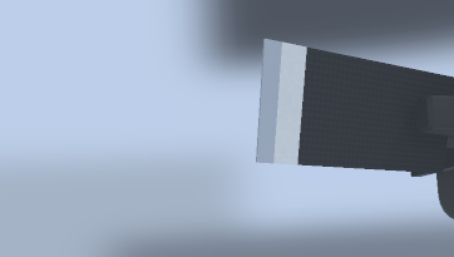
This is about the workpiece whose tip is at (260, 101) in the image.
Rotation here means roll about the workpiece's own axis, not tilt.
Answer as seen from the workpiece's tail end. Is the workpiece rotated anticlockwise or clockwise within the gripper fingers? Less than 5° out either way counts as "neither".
anticlockwise
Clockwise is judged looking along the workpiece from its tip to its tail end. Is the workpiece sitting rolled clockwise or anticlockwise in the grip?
clockwise
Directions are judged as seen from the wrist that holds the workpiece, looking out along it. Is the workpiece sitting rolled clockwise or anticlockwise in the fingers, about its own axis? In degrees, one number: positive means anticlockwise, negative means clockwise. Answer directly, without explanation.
15
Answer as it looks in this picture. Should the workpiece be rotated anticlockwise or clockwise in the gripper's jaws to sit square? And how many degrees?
anticlockwise, 15°
